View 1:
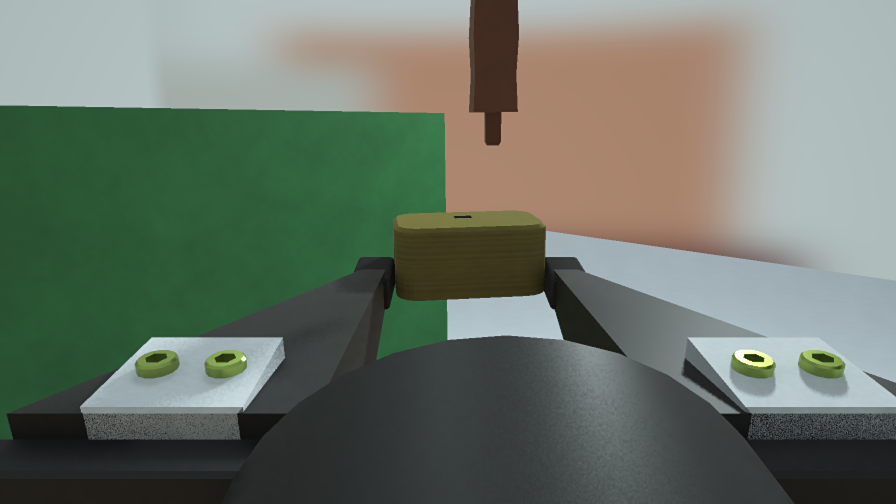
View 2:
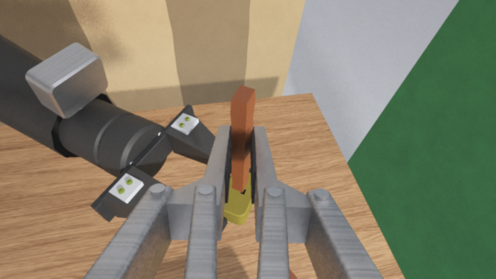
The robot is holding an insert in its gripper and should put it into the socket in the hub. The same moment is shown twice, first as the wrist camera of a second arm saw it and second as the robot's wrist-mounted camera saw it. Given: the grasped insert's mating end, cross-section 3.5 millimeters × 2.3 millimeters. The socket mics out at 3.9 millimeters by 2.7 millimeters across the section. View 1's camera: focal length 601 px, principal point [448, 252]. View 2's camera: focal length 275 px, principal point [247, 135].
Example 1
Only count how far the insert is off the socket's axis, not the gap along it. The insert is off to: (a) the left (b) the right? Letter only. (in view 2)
a
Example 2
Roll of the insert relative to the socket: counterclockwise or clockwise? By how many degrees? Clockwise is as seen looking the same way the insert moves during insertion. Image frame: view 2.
Can't tell exactly from this view: somewhere between 25° clockwise and 7° counterclockwise. I'd look again from closer, or from another side.
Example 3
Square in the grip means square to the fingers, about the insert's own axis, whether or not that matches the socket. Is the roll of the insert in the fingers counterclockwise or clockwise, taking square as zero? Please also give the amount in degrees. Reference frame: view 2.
Unclear from this view: probably between 42° clockwise and 10° clockwise. A closer look or another angle would help.
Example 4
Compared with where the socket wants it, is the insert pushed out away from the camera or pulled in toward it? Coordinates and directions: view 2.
Pulled in
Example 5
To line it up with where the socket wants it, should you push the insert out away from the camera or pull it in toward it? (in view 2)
Push out
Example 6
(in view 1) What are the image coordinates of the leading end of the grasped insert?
[492, 145]
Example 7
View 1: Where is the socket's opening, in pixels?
[462, 216]
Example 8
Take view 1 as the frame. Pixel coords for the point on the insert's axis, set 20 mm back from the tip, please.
[493, 55]
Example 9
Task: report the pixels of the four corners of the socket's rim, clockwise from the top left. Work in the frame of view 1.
[453, 216], [470, 215], [471, 217], [455, 218]
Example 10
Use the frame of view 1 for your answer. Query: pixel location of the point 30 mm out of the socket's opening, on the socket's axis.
[462, 85]
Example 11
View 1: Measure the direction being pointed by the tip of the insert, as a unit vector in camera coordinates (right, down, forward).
[0.01, 0.97, 0.23]
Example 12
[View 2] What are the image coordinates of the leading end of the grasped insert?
[240, 189]
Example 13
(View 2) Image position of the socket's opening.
[243, 191]
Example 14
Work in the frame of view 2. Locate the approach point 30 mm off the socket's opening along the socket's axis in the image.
[244, 168]
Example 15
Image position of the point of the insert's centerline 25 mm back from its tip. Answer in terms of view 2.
[240, 168]
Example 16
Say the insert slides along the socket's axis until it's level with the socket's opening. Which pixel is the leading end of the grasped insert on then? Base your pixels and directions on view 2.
[239, 200]
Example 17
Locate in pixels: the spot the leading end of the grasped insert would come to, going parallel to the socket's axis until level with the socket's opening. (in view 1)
[492, 215]
